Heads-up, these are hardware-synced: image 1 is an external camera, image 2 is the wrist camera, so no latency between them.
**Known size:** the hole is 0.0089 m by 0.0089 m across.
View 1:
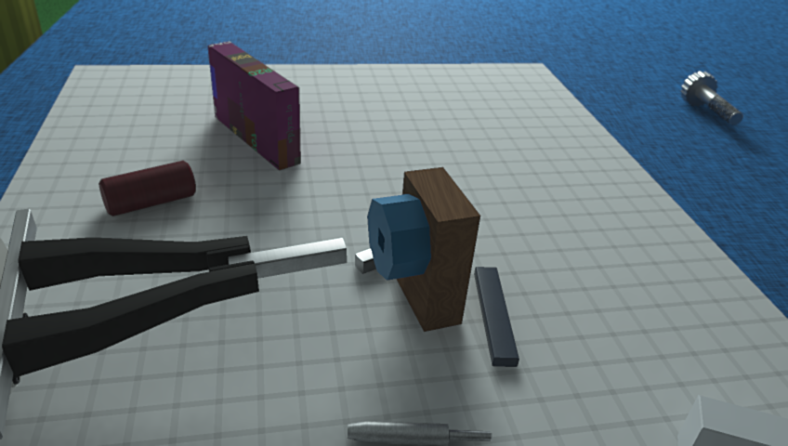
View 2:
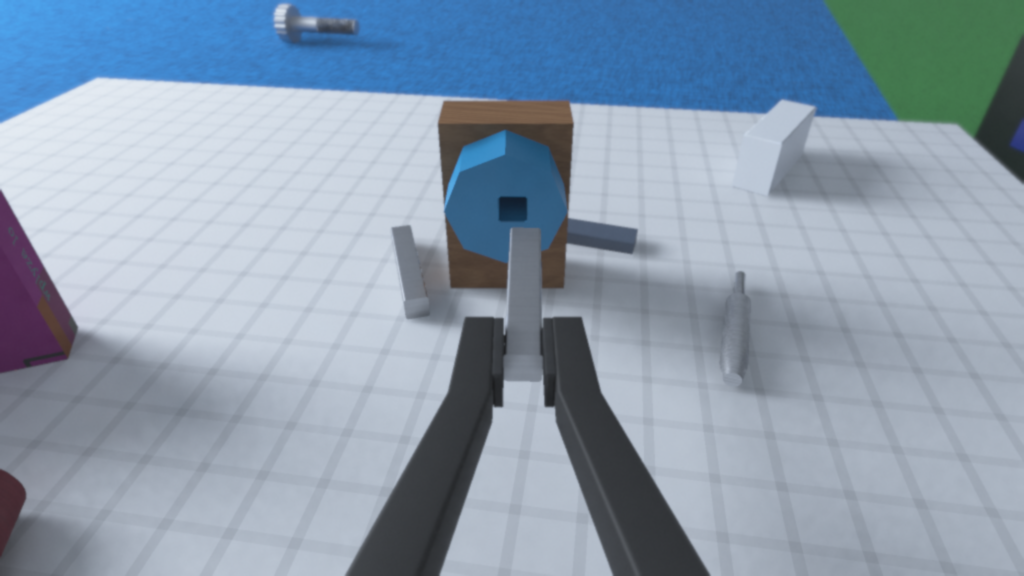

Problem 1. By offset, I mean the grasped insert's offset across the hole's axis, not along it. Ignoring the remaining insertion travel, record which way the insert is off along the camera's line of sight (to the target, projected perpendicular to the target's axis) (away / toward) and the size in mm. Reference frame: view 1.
Toward, 3.1 mm
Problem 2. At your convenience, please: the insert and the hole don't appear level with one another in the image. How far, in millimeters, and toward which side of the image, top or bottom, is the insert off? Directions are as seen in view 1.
Toward the bottom, 2.0 mm
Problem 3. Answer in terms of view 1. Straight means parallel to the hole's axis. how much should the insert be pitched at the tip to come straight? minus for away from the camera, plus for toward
-2°
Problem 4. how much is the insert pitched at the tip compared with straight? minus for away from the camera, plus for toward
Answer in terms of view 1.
+2°
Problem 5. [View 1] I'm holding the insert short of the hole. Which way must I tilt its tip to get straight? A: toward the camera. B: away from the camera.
B
